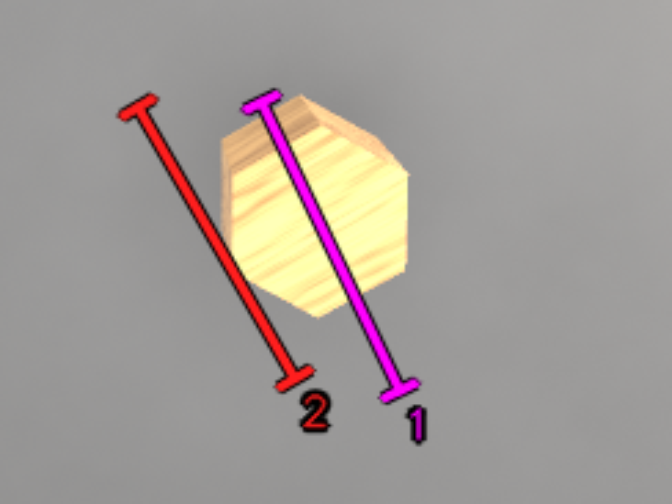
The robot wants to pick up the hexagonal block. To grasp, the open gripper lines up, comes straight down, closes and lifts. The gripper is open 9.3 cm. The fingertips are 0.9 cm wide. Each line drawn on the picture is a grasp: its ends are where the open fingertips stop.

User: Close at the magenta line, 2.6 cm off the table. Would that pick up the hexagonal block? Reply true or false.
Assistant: true
